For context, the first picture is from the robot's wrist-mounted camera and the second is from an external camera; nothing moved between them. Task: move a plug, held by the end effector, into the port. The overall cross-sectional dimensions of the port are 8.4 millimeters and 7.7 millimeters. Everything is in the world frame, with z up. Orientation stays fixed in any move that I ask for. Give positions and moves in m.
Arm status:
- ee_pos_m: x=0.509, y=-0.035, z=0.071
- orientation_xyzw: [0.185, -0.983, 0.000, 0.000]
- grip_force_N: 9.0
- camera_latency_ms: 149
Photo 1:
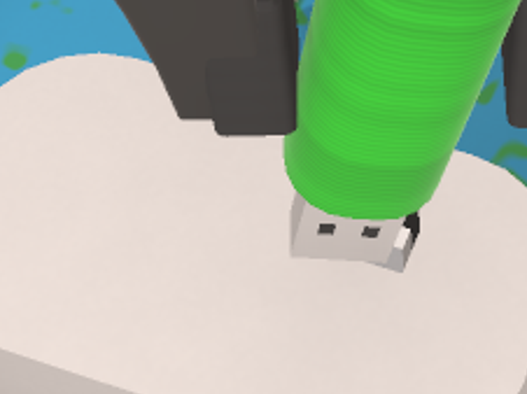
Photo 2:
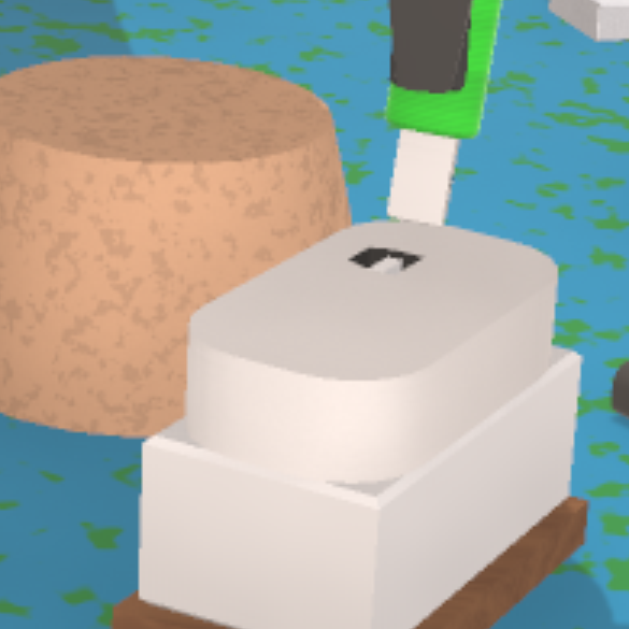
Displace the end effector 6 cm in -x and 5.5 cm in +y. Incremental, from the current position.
x=-0.060, y=0.055, z=0.000
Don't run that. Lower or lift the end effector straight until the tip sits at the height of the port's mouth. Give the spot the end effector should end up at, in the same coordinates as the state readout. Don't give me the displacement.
x=0.509, y=-0.035, z=0.064
